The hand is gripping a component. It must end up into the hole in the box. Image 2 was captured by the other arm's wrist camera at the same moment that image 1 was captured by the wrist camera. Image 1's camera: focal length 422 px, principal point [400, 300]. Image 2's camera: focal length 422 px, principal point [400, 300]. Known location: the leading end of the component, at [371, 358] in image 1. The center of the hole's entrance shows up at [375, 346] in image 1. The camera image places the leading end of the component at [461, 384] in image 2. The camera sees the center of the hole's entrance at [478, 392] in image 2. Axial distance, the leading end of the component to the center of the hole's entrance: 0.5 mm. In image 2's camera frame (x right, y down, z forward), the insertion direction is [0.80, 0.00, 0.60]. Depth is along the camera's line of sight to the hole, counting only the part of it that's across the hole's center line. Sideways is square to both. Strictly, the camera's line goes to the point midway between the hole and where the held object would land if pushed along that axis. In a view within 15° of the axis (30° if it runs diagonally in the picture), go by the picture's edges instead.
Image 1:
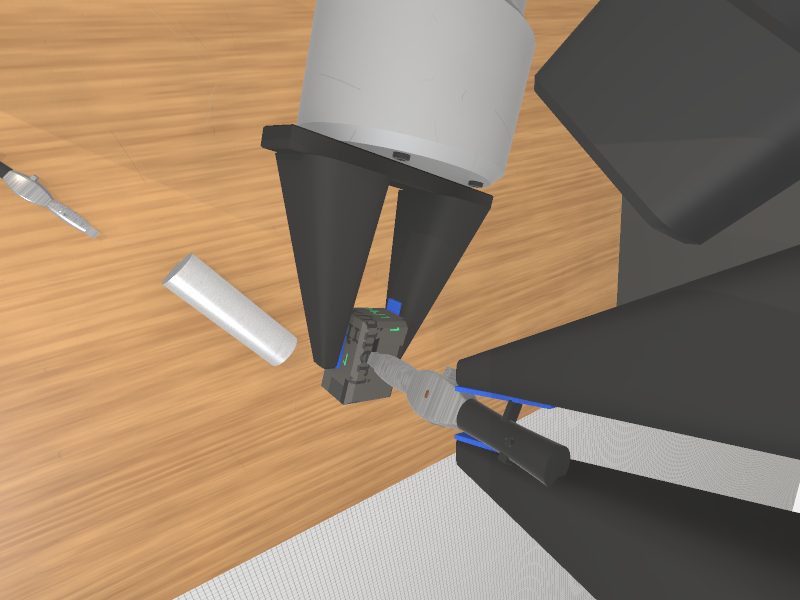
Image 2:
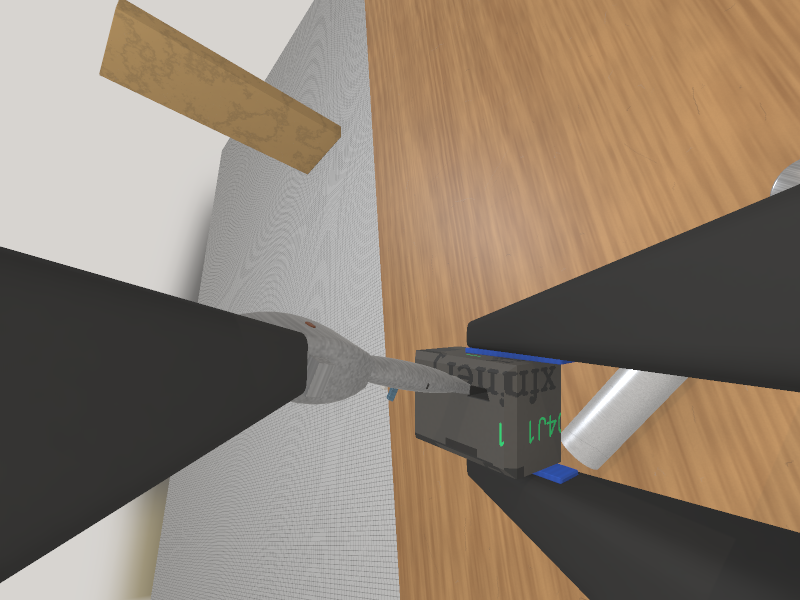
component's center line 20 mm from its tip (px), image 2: [396, 373]
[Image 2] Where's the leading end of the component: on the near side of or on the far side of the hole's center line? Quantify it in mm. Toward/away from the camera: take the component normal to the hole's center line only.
3.5 mm to the far side
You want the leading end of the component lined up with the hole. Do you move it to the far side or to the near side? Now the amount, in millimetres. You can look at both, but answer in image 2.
3.5 mm to the near side
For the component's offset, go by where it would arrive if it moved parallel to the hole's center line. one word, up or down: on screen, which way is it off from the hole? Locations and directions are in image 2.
up
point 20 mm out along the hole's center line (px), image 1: [416, 372]
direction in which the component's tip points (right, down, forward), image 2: [0.67, 0.24, 0.71]
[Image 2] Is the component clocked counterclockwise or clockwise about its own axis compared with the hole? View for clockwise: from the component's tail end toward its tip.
clockwise
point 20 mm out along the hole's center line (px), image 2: [397, 408]
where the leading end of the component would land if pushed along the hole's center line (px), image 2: [463, 384]
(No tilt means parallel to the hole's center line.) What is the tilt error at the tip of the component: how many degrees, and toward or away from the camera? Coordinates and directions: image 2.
13° away from the camera
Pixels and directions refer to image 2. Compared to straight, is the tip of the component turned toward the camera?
No
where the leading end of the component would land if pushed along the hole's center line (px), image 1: [370, 357]
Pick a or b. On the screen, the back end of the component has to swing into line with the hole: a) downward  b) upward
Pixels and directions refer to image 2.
a
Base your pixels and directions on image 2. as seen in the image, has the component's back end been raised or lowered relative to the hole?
it's been raised.
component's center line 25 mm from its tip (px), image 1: [409, 380]
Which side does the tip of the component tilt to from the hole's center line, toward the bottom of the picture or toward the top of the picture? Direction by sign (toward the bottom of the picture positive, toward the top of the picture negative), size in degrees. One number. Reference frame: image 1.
2
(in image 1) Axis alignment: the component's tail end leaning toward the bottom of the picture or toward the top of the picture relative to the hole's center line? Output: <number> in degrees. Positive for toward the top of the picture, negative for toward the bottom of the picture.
2
